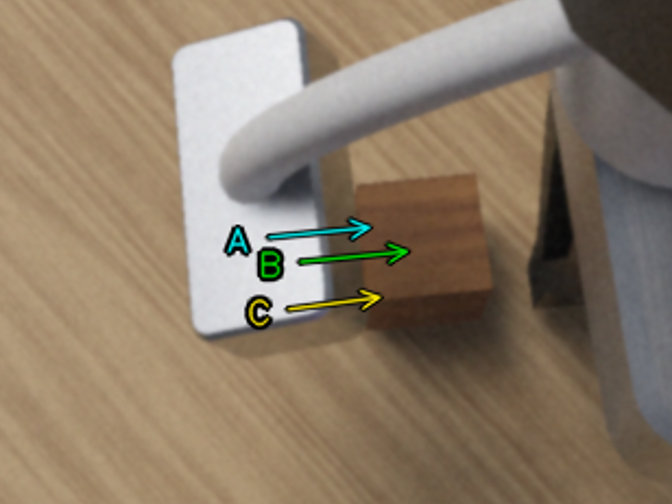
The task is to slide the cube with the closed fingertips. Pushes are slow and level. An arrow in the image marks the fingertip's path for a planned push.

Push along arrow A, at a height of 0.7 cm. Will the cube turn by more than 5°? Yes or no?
Yes
